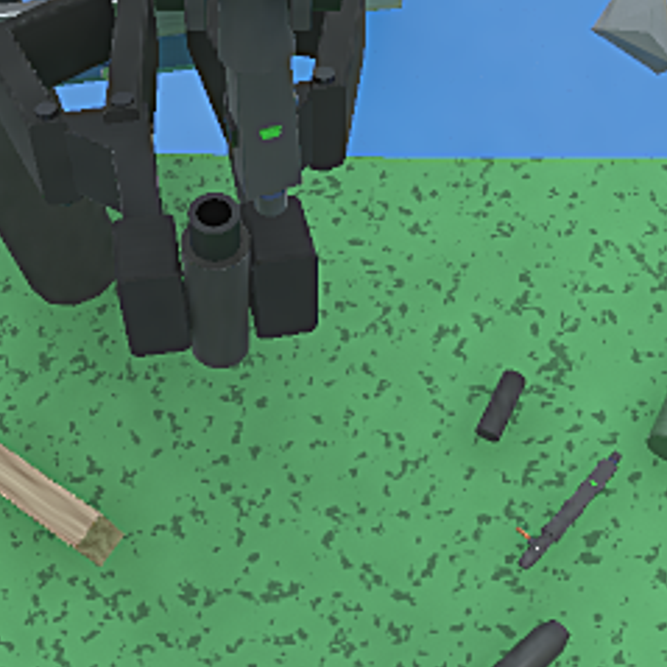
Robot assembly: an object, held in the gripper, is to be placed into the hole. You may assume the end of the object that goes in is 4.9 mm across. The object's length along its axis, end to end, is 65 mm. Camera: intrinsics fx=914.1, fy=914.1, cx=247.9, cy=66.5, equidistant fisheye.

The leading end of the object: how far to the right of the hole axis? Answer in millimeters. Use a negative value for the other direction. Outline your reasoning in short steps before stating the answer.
Tip at (271, 204), hole at (213, 212)
Gap along the axis ≈ 2.9 mm
Pushed straight in, it lands at (270, 216)
Its miss has a component of 56.9 px to the right
Scale that way ≈ 6.69 px/mm
Offset = 56.9 / 6.69 = 8.5 mm
Final answer: 8.5

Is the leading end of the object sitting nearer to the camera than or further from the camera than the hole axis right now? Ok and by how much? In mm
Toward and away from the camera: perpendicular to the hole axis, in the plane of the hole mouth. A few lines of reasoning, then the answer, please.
Tip at (271, 204), hole at (213, 212)
Gap along the axis ≈ 2.9 mm
Pushed straight in, it lands at (270, 216)
Its miss has a component of 4.0 px nearer to the camera
Scale that way ≈ 5.24 px/mm
Offset = 4.0 / 5.24 = 0.8 mm
Final answer: nearer, 0.8 mm

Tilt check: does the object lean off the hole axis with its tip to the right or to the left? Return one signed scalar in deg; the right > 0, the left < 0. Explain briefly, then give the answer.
Tip at (271, 204)
30 mm back along its center line: (256, 50)
If it were straight, that would be at (275, 51)
The difference has a component of 18.6 px to the left
At about 8.07 px/mm, that's 18.6 / 8.07 = 2.3 mm
Its rear end leans asin(2.3 / 30) = 4° that way, so its tip points to the right
Final answer: 4
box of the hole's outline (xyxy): [196, 198, 231, 226]
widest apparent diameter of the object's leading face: 33 px
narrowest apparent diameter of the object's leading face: 25 px
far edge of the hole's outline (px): (214, 198)
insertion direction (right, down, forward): [0.00, 0.73, 0.68]
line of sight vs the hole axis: 38°
